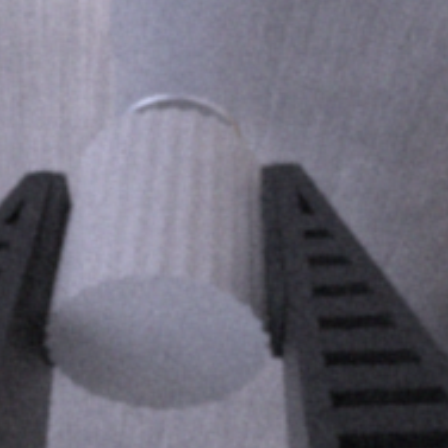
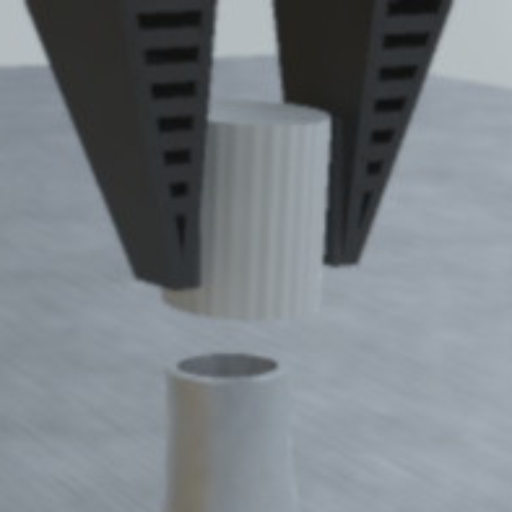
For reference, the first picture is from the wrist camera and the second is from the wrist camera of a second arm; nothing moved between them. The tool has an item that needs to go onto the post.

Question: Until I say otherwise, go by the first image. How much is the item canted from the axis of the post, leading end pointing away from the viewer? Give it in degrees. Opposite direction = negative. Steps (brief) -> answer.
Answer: Leading end at (171, 180)
30 mm back along its center line: (158, 335)
If it were straight, that would be at (166, 342)
The difference has a component of 6.6 px toward the viewer
At about 4.52 px/mm, that's 6.6 / 4.52 = 1.5 mm
Its rear end leans asin(1.5 / 30) = 3° that way, so its leading end points away from the viewer
Answer: 3
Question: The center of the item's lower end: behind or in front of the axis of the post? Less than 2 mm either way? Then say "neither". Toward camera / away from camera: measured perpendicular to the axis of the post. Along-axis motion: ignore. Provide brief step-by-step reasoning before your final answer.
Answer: The first image: leading end at (171, 180), post at (176, 147)
The second image: leading end at (240, 301), post at (227, 365)
Let g be the gap along the axis, d the offset away from the first image's camera, and s the offset to the right in the first image
s ≈ -0.6 mm
In the first image it looks 5.0 mm out along the axis: 0.67 g + 0.75 d = 5.0
In the second image it looks 11.0 mm out along the axis: 0.97 g + 0.21 d - 0.12 s = 11.0
Solving: g = 12.2 mm, d = -4.2 mm
Answer: in front
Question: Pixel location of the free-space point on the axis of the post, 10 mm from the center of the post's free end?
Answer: (175, 189)
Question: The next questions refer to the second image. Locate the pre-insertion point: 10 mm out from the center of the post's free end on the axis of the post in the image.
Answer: (226, 309)
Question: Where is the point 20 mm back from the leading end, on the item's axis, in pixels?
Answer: (245, 184)
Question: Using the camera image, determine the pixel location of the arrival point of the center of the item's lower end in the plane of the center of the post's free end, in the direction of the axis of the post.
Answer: (241, 369)
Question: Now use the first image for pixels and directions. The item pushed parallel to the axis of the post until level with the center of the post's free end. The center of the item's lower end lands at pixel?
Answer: (173, 129)
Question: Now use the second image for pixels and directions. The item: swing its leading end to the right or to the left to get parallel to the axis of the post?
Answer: right
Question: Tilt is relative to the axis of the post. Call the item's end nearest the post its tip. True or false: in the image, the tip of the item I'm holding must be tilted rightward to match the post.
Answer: True
